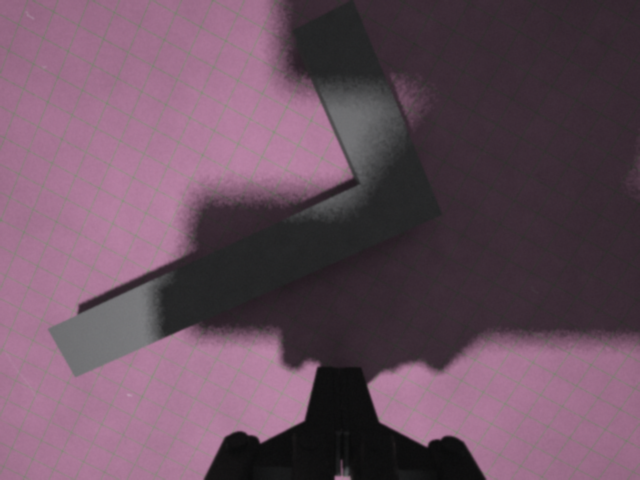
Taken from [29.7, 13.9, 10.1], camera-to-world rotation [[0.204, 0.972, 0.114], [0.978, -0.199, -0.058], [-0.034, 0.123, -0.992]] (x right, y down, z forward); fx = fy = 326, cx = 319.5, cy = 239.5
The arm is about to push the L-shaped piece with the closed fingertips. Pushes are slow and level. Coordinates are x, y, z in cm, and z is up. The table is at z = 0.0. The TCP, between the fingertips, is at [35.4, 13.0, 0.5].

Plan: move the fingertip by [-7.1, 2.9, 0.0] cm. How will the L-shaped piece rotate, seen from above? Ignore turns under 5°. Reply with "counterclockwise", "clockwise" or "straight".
counterclockwise
